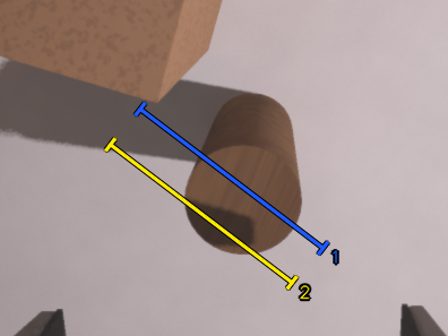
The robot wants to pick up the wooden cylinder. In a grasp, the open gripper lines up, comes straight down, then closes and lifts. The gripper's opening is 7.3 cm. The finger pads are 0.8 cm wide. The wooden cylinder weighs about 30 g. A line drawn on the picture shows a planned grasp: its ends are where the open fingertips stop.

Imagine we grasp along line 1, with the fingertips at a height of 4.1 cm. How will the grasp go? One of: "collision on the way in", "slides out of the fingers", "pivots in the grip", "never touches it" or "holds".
holds
